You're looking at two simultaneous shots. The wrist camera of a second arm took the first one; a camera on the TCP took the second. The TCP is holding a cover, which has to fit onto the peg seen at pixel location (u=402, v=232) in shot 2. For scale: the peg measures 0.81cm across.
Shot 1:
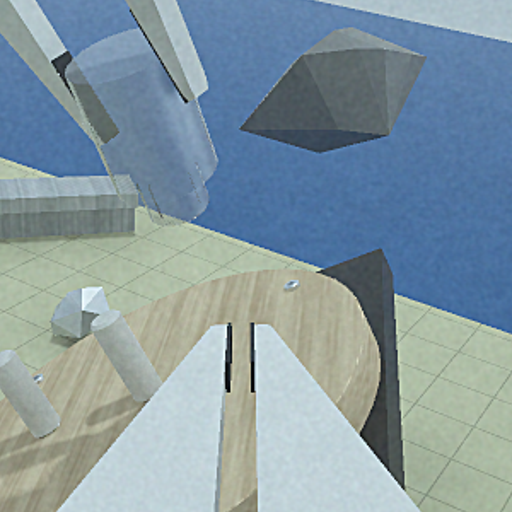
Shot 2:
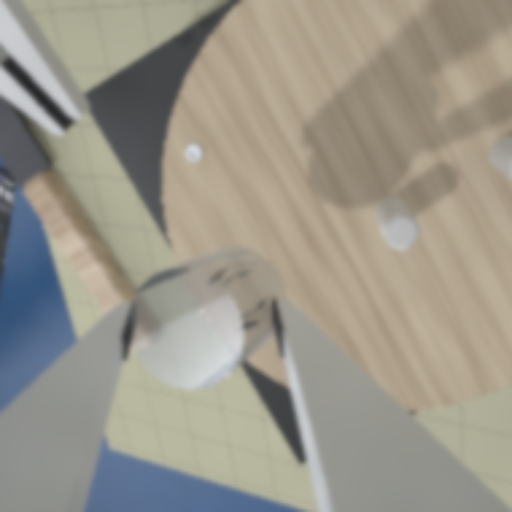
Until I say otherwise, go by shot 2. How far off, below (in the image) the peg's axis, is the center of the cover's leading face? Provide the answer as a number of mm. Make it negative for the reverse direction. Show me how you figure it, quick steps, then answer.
Leading end at (248, 291), peg at (402, 232)
Gap along the axis ≈ 20.2 mm
Pushed straight on, it lands at (254, 266)
Its miss has a component of 37.8 px down in the image
Scale that way ≈ 4.25 px/mm
Offset = 37.8 / 4.25 = 8.9 mm
=> +8.9

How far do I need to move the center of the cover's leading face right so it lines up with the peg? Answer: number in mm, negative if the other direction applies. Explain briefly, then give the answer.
Leading end at (248, 291), peg at (402, 232)
Gap along the axis ≈ 20.2 mm
Pushed straight on, it lands at (254, 266)
Its miss has a component of 145.4 px left
Scale that way ≈ 4.39 px/mm
Offset = 145.4 / 4.39 = 33.1 mm
=> +33.1

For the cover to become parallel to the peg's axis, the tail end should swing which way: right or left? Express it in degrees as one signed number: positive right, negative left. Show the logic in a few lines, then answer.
Leading end at (248, 291)
30 mm back along its center line: (194, 323)
If it were straight, that would be at (236, 340)
The difference has a component of 43.0 px left
At about 5.68 px/mm, that's 43.0 / 5.68 = 7.6 mm
Its tail end leans asin(7.6 / 30) = 15° that way, so its leading end points right
=> +15

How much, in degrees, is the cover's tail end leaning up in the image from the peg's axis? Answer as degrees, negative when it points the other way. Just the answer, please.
+4

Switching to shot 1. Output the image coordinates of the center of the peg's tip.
(103, 317)

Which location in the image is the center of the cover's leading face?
(180, 208)

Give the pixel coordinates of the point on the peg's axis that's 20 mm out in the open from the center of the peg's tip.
(59, 246)

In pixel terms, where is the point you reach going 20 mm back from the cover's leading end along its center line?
(146, 123)

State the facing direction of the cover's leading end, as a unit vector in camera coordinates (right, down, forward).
[0.27, 0.72, 0.64]

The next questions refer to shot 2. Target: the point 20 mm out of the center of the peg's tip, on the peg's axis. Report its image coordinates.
(412, 253)

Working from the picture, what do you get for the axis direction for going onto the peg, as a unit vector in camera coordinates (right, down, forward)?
[0.11, -0.32, 0.94]

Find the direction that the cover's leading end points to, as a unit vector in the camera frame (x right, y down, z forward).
[0.36, -0.23, 0.91]

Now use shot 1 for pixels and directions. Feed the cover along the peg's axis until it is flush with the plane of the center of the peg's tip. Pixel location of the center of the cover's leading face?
(223, 288)
